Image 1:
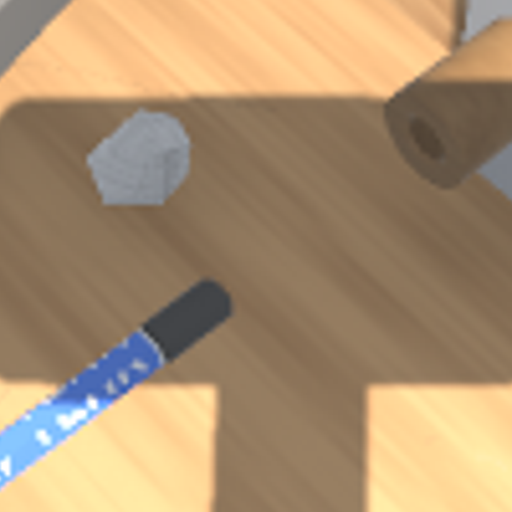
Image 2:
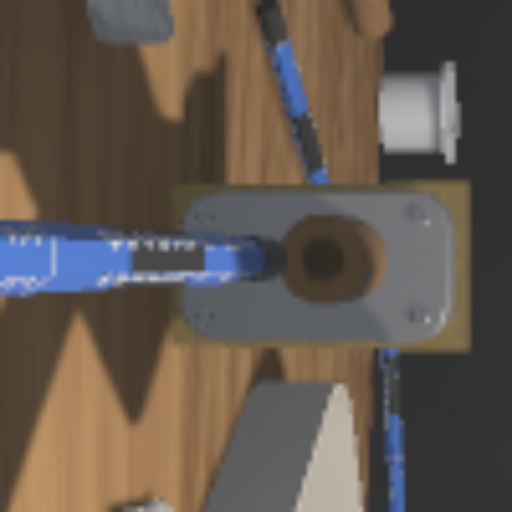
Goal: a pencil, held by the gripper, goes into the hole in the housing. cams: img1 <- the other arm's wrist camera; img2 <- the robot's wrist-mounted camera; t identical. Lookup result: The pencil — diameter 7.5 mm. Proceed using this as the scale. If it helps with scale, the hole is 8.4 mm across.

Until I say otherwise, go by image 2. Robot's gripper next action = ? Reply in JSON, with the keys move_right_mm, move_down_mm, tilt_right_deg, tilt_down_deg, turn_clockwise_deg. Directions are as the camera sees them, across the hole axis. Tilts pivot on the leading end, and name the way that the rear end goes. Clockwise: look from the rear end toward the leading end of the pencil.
{"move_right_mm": 0.4, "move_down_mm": 0.2, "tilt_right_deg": 0, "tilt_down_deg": 0, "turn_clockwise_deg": 0}
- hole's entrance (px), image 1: (423, 141)
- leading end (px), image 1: (221, 294)
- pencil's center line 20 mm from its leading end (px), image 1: (122, 368)
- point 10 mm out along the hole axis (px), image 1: (380, 173)
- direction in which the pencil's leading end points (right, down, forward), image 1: [0.73, -0.55, 0.39]
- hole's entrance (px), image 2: (322, 259)
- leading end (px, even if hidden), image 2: (266, 258)
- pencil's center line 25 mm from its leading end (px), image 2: (227, 258)
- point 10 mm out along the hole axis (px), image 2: (311, 259)
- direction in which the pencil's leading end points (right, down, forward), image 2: [0.22, 0.00, 0.98]
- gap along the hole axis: 44.6 mm
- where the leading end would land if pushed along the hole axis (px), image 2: (320, 258)
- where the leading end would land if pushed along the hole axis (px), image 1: (422, 142)

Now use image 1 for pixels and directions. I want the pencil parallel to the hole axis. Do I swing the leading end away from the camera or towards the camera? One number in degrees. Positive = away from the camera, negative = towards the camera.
0
